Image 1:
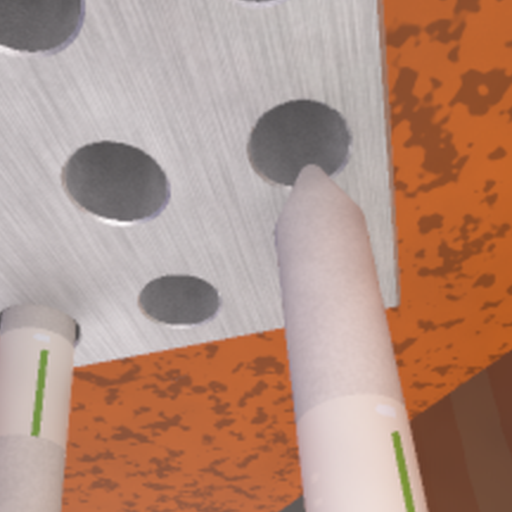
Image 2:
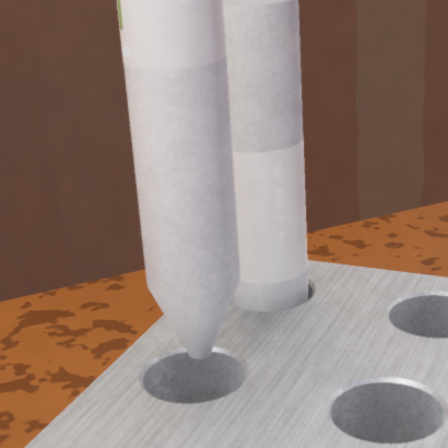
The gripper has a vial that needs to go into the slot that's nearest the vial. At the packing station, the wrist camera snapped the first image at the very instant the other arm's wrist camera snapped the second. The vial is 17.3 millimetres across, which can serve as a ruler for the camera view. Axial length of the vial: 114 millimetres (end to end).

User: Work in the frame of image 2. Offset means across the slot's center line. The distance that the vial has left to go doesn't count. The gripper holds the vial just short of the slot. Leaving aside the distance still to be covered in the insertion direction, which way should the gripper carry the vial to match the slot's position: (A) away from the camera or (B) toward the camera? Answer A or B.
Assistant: B
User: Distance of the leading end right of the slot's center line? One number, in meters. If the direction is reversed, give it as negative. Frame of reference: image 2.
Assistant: 0.0014
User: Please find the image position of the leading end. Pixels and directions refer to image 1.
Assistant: (311, 173)
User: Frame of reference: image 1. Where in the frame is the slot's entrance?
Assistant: (300, 148)
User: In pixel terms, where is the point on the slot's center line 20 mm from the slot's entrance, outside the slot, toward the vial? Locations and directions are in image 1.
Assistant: (312, 223)
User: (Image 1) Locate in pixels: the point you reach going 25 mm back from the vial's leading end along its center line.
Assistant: (326, 268)
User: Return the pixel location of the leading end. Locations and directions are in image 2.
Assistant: (199, 353)
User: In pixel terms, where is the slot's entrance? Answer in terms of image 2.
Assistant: (194, 373)
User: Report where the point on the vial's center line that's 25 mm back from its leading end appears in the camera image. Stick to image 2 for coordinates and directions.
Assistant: (189, 232)
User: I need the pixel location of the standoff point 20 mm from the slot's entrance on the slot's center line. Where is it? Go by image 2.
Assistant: (185, 276)
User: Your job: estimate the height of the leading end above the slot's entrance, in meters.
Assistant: 0.0013 m
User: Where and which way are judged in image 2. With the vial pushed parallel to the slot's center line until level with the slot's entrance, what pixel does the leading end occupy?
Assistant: (200, 359)
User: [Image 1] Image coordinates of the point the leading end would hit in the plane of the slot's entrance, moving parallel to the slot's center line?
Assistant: (310, 168)
